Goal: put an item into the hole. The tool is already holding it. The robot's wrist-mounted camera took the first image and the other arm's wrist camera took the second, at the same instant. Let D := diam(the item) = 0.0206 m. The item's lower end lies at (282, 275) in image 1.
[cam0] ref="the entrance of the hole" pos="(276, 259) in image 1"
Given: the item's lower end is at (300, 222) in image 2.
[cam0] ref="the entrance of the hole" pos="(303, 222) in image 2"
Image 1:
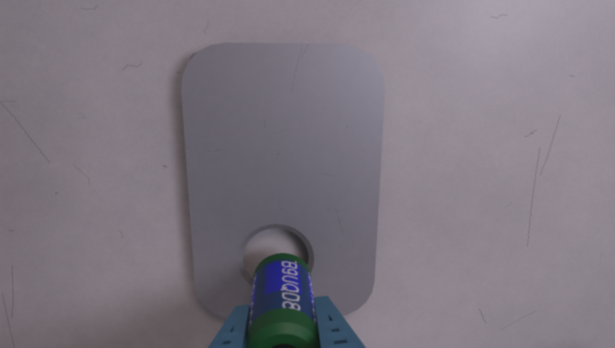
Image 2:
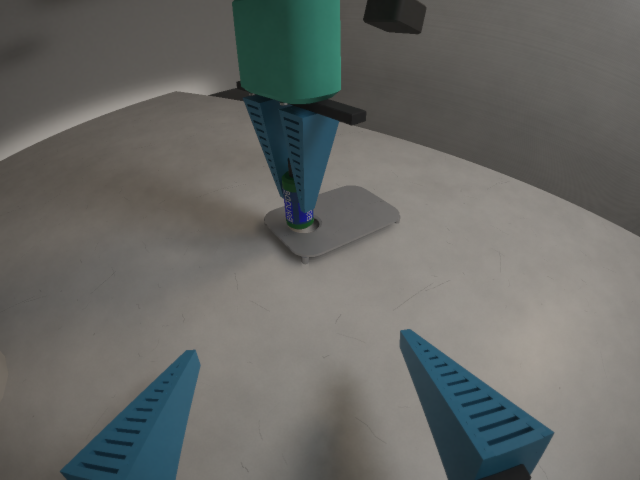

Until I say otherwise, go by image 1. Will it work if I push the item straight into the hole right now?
No. Tilt the item's back end 3° towards the camera, pivoting on its leading end. Move the item 2.5 mm left and 4.5 mm towards the camera. Then slide it straight in.
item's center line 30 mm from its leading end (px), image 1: (283, 330)
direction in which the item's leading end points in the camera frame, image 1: [-0.06, -0.32, 0.95]
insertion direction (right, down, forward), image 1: [-0.05, -0.26, 0.96]
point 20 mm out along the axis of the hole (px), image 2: (303, 200)
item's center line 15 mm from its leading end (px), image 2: (298, 206)
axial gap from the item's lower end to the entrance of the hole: 3.3 mm
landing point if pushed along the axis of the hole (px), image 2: (300, 226)
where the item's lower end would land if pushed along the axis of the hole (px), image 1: (282, 270)
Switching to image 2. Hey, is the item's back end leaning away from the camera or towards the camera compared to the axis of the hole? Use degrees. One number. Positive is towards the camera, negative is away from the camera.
+3
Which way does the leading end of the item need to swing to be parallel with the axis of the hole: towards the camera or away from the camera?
towards
